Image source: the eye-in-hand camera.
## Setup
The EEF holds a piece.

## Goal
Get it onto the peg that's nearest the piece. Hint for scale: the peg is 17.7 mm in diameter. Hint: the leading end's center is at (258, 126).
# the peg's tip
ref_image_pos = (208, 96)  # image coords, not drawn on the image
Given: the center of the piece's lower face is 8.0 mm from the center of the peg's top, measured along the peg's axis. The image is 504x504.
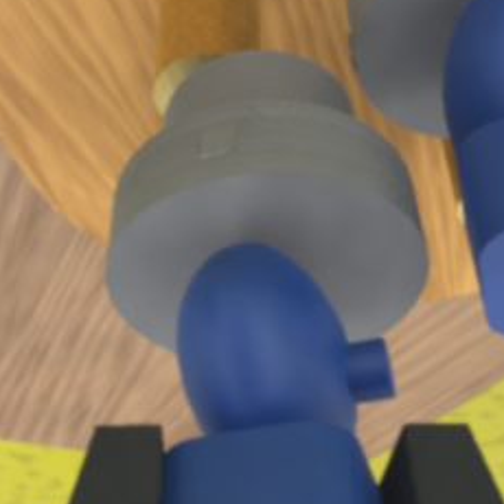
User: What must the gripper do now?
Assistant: Swing the piece's rear end 4 degrees farther from the camera, pivoting on its leading end. Shift the piece 0.0076 m left and 0.0013 m farther from the camera. Then push it straight on.
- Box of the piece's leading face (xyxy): [163, 48, 352, 190]
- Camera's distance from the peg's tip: 12.7 cm
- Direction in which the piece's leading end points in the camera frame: [-0.01, -0.77, 0.64]
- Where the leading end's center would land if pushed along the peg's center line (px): (256, 89)
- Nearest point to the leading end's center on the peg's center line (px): (208, 133)
